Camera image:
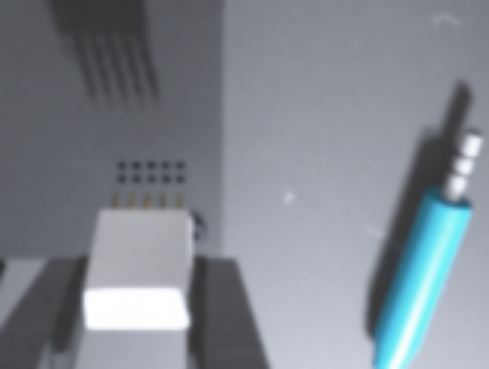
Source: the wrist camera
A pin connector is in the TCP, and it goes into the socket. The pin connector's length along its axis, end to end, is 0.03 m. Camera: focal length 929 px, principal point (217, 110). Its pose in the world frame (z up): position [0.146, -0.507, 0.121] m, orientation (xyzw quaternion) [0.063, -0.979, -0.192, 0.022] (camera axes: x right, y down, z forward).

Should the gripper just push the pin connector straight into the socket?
Yes. It's lined up and straight, so guide it straight in.

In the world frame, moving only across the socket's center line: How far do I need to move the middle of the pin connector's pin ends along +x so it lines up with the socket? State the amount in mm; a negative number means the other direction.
0

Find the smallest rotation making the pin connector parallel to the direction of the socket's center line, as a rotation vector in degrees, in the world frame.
[0, 0, 0]

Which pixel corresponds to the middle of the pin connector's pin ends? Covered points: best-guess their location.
(148, 202)

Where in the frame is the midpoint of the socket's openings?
(151, 172)

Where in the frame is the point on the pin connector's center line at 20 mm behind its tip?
(141, 268)

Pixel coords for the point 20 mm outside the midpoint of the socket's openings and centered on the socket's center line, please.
(144, 229)

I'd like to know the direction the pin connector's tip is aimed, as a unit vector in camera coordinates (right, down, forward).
[-0.02, -0.38, 0.93]

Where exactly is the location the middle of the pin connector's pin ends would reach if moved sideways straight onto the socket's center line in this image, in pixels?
(148, 201)

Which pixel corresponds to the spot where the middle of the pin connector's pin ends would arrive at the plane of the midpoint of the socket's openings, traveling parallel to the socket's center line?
(151, 173)
